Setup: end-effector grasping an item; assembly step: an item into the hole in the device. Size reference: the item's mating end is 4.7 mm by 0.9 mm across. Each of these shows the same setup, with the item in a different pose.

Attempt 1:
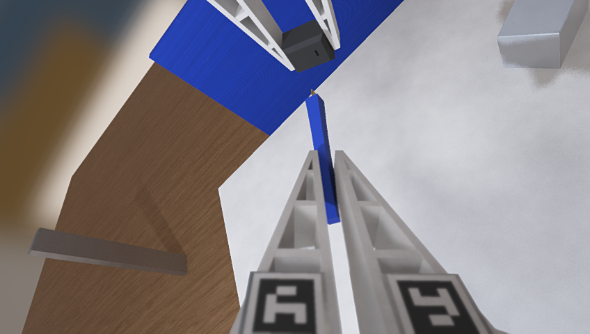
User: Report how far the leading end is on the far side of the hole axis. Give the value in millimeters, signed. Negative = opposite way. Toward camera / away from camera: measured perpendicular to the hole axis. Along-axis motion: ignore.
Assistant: 2.5
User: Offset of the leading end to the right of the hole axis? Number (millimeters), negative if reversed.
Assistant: -3.3
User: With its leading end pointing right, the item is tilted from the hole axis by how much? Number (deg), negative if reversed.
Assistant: -4.3

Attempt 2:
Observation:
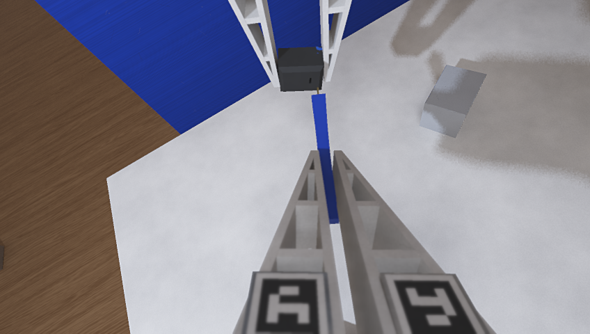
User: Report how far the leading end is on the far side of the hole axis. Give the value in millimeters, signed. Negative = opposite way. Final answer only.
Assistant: -3.9
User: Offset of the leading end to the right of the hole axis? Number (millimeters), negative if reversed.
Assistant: 3.7
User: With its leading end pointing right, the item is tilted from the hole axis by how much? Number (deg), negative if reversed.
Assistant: -0.4

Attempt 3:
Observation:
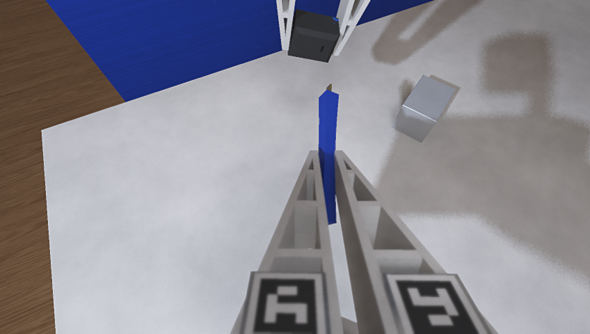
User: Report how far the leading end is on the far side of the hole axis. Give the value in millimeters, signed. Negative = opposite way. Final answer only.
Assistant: 1.0
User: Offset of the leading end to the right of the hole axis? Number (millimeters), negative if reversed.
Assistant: 3.0
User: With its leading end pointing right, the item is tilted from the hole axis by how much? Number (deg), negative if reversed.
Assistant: 3.8

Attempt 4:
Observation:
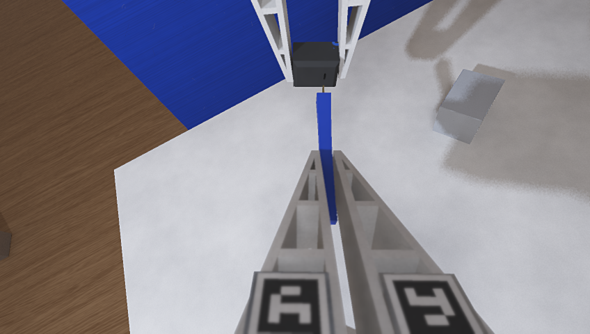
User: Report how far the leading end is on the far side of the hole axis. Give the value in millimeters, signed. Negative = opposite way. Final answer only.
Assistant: -1.8
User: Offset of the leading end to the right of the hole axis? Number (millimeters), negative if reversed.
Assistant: -1.2
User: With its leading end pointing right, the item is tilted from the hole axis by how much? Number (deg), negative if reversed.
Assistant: 0.0

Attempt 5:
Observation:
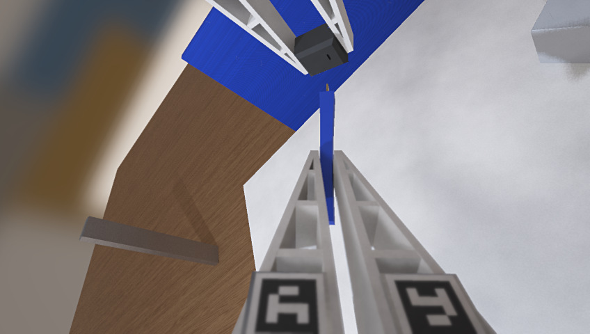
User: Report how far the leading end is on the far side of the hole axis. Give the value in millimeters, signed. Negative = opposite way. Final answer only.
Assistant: -1.9
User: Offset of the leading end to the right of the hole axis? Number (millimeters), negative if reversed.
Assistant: -0.9
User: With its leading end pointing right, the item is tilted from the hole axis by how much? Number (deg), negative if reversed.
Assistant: 1.2

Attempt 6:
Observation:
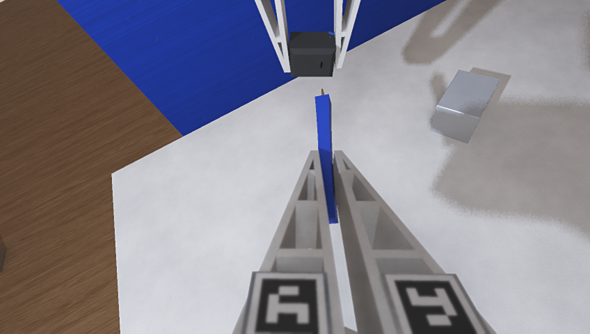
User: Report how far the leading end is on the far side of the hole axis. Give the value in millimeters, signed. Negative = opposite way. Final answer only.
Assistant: 3.3
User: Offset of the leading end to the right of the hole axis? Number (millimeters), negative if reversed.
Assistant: 0.2
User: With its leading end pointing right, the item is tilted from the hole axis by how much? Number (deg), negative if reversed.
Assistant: 0.0

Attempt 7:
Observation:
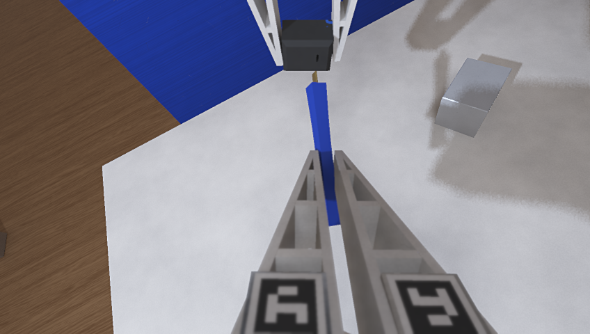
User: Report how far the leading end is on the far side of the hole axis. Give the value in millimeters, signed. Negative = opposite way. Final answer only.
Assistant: -2.1
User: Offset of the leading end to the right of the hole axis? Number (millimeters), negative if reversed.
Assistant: -1.7
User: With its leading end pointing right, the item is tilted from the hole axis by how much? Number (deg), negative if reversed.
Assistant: -5.2

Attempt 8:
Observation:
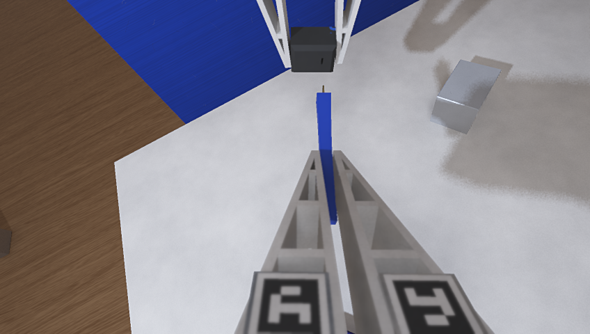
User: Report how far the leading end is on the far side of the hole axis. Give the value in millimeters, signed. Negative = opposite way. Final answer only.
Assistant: 0.0
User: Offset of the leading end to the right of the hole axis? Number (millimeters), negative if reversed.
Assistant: 0.0
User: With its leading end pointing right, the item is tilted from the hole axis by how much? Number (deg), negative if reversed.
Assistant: 0.0
